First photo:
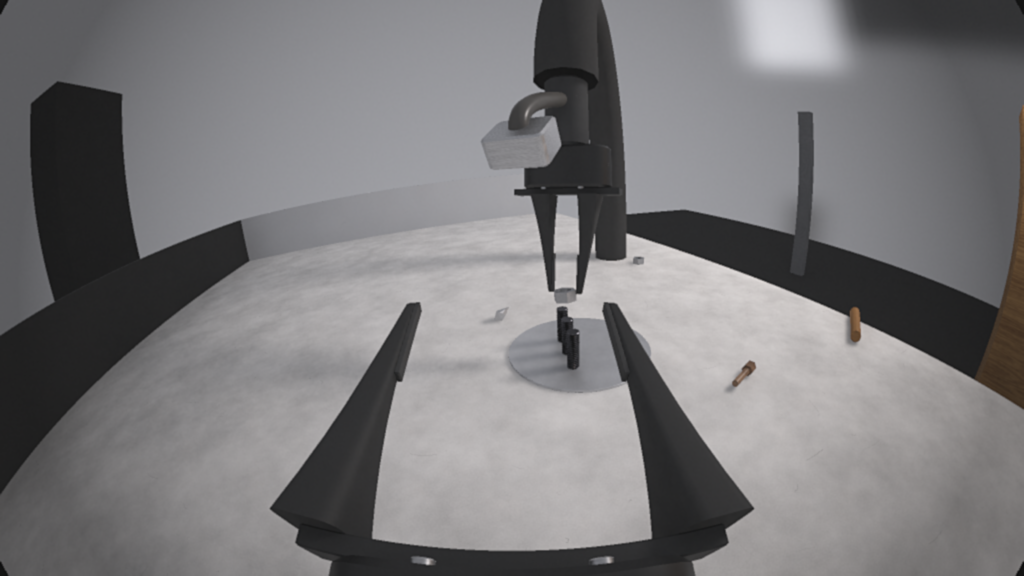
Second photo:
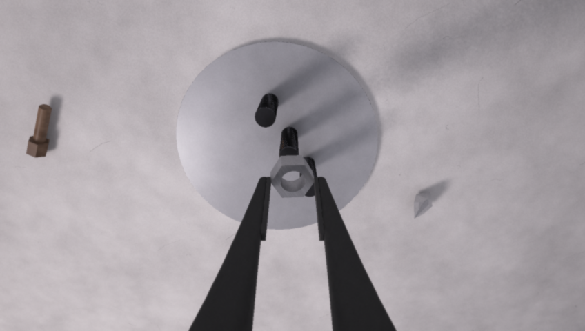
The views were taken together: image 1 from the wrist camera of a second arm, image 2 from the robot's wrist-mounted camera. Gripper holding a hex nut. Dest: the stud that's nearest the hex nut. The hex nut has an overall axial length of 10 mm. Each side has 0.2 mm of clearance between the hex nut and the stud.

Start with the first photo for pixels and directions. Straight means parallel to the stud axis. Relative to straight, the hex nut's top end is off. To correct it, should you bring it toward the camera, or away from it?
toward

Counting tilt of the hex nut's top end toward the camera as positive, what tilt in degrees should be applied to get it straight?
5.9°

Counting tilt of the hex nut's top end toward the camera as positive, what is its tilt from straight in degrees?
-5.9°

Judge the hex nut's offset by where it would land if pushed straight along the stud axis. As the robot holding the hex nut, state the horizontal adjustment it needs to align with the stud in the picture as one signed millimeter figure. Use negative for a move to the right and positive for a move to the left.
-1.3 mm

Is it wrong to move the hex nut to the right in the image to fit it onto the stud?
No
